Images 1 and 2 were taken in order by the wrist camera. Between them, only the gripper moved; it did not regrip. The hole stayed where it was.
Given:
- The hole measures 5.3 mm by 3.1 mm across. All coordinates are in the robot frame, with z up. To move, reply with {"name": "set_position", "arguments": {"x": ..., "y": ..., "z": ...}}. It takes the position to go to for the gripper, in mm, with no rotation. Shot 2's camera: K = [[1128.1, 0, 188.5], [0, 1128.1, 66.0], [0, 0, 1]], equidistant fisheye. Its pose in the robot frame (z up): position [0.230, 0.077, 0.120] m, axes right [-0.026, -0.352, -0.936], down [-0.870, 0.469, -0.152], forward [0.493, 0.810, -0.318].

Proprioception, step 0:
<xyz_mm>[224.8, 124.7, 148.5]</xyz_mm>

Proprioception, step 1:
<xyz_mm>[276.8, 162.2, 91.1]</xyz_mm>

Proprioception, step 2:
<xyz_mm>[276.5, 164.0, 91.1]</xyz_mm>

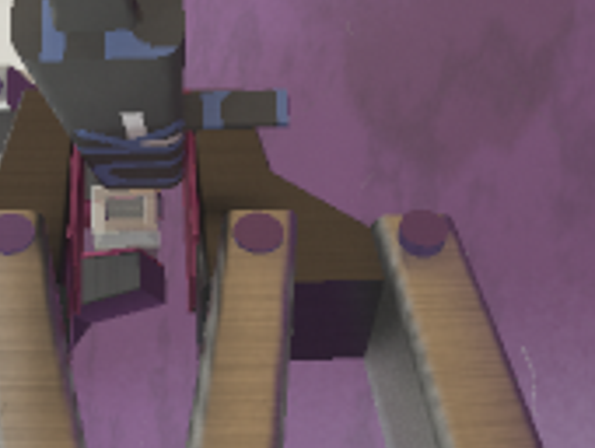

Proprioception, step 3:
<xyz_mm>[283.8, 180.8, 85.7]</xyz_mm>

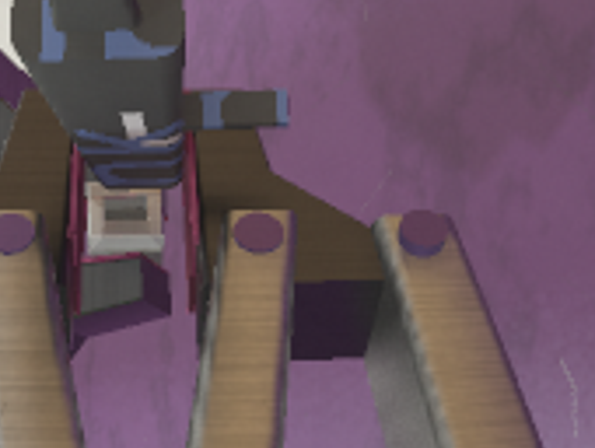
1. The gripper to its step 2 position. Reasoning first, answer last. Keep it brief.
Now at [283.8, 180.8, 85.7]
Move by [-7.3, -16.8, 5.4]
x: 283.8 - 7.3 = 276.5
y: 180.8 - 16.8 = 164.0
z: 85.7 + 5.4 = 91.1
Answer: {"name": "set_position", "arguments": {"x": 276.5, "y": 164.0, "z": 91.1}}

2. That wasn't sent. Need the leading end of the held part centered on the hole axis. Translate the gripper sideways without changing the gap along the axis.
{"name": "set_position", "arguments": {"x": 283.5, "y": 181.5, "z": 87.8}}
